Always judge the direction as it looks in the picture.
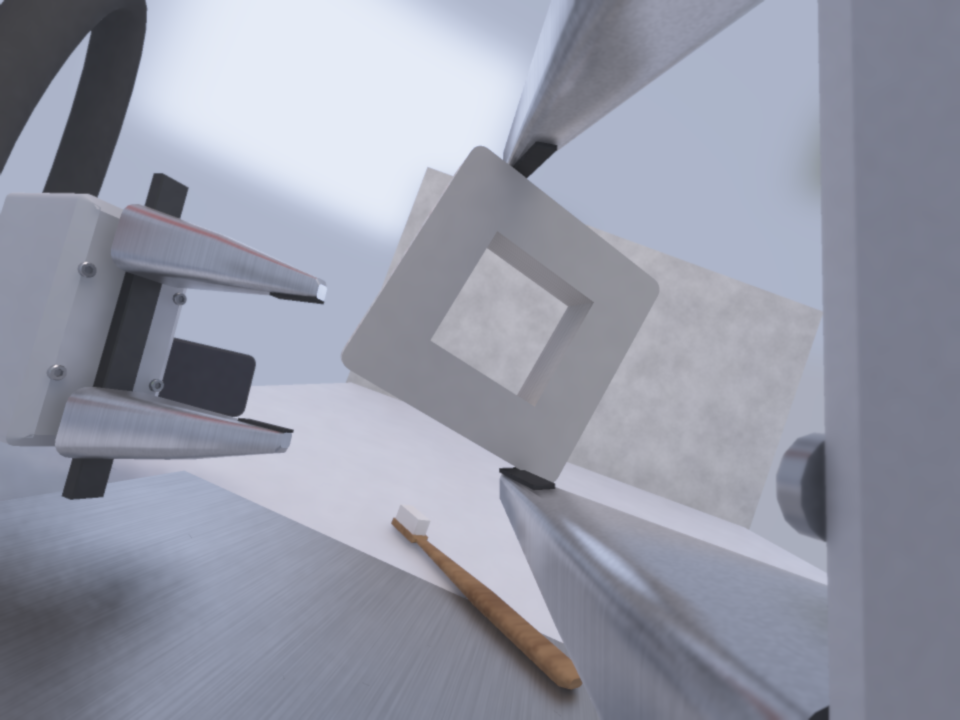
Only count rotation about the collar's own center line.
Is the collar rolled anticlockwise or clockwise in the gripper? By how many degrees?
Clockwise, 30°
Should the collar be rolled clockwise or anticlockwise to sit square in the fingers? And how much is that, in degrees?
Anticlockwise, 30°
